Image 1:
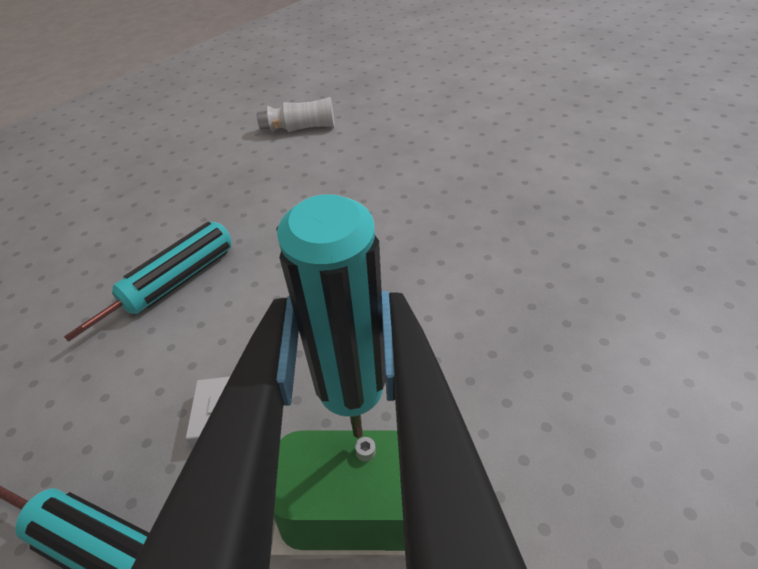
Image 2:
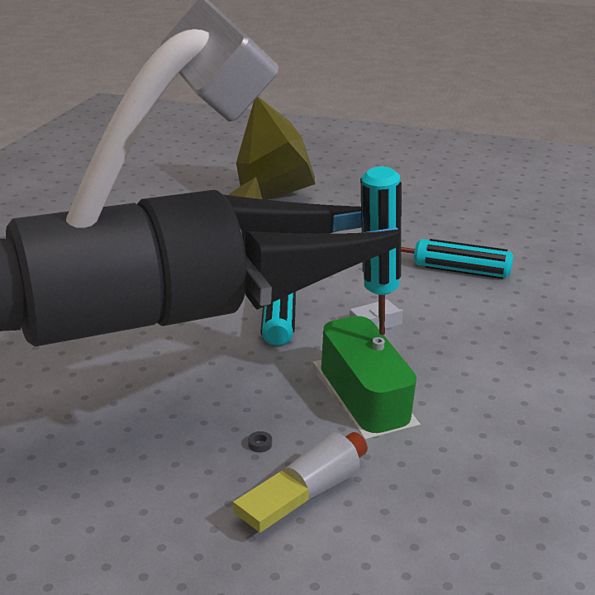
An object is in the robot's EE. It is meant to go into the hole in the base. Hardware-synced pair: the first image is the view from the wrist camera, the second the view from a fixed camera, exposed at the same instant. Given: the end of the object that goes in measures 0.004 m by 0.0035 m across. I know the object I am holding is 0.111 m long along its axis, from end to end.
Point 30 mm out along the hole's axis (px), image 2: [382, 300]
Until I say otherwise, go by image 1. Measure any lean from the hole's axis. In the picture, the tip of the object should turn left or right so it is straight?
left
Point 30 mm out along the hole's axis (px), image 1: [363, 403]
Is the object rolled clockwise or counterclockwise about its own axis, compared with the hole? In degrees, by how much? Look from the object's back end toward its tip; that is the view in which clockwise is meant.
Counterclockwise, 4 degrees
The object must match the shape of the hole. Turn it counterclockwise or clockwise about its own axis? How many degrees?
Clockwise, 4 degrees
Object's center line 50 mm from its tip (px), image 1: [347, 365]
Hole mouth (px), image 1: [365, 446]
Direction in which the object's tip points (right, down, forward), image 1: [0.05, 0.64, 0.77]
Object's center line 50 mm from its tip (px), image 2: [381, 265]
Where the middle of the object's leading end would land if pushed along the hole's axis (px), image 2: [381, 337]
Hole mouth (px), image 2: [378, 340]
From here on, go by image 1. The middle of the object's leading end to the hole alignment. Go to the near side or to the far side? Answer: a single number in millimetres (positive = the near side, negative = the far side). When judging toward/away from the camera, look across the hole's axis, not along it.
3.7
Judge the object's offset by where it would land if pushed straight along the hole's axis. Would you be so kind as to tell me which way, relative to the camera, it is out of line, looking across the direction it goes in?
Away from the camera
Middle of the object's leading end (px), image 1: [358, 433]
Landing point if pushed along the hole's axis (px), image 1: [358, 437]
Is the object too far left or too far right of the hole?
left
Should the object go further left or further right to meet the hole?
right
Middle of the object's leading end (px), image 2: [382, 333]
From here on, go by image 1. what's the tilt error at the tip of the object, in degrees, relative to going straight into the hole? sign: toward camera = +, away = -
-5°
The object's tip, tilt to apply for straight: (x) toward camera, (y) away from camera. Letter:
x
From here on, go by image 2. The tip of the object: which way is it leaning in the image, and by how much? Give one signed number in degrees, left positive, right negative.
-5°
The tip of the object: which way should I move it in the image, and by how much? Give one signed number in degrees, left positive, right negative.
5°
